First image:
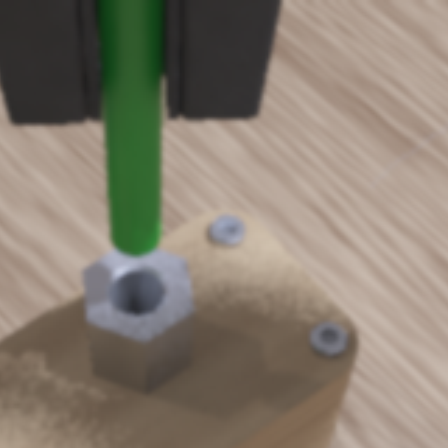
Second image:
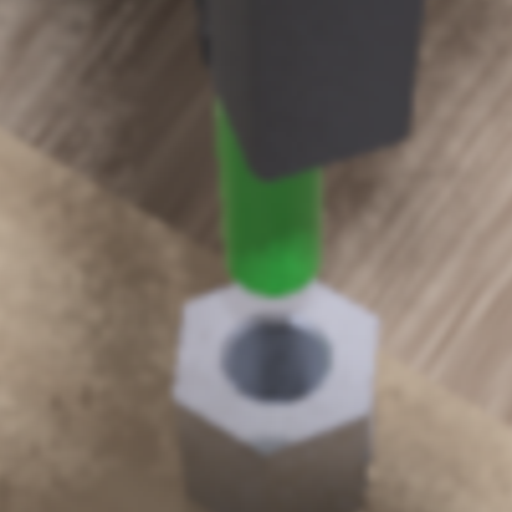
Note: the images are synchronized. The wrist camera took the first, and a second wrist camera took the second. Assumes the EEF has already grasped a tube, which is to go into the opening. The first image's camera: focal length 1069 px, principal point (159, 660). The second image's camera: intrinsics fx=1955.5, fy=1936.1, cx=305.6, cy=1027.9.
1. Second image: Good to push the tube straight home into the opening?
Yes. It's lined up and straight, so guide it straight in.
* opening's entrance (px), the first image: (137, 290)
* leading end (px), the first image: (135, 235)
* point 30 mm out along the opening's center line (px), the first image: (131, 117)
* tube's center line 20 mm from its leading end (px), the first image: (132, 110)
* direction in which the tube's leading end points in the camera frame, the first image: [-0.01, 0.30, 0.95]
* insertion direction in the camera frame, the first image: [0.00, 0.30, 0.95]
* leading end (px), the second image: (273, 258)
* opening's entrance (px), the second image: (276, 357)
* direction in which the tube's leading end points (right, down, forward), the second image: [0.00, 0.30, 0.96]
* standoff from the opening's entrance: 11.0 mm
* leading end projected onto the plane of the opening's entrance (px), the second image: (276, 357)
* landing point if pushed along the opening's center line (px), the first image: (137, 290)
